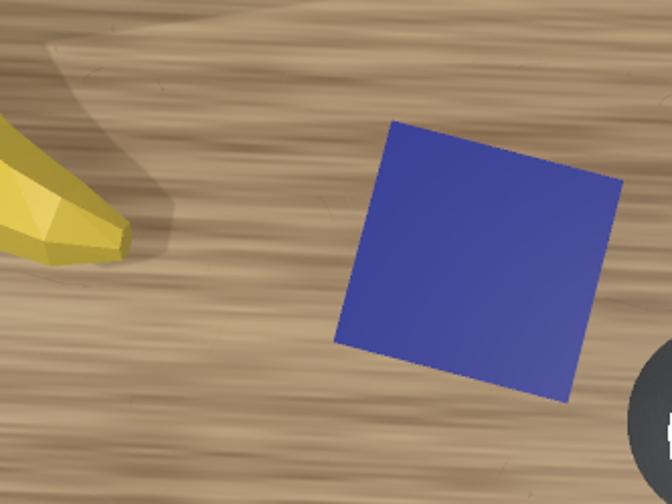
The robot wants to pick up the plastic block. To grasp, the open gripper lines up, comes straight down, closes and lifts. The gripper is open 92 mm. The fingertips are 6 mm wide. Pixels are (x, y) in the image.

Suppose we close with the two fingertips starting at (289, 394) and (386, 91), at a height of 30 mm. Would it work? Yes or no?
No
